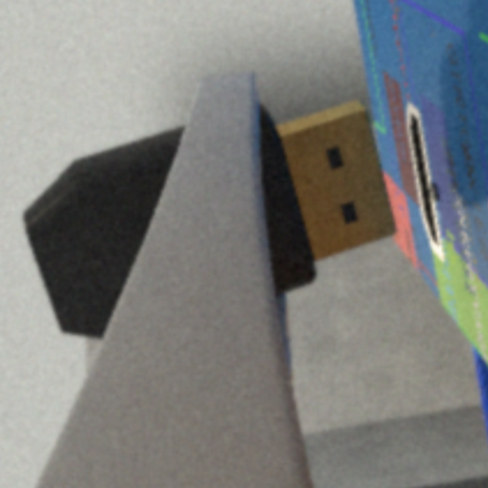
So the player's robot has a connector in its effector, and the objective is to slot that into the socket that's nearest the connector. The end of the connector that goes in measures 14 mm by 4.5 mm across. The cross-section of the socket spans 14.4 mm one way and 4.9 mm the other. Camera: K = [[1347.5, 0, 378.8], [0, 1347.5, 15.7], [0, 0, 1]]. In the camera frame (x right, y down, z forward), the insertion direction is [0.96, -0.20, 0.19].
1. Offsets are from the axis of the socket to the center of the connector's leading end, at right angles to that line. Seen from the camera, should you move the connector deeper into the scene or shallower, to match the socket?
Deeper
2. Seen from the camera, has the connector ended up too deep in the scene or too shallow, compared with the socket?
Too shallow
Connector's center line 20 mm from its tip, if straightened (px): (179, 209)
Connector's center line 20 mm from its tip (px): (183, 226)
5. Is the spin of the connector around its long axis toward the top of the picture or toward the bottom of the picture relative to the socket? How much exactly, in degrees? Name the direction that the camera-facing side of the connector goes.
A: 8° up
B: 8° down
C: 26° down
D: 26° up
B
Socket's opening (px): (423, 178)
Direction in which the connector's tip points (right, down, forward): [0.94, -0.29, 0.17]
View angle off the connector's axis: 82°
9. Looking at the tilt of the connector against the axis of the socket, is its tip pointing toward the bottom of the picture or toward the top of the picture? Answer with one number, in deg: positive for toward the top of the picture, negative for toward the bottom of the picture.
5
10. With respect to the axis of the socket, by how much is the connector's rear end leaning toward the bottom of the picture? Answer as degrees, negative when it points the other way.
5
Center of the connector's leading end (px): (377, 163)
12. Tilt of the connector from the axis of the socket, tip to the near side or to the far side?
Near side
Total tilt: 5°
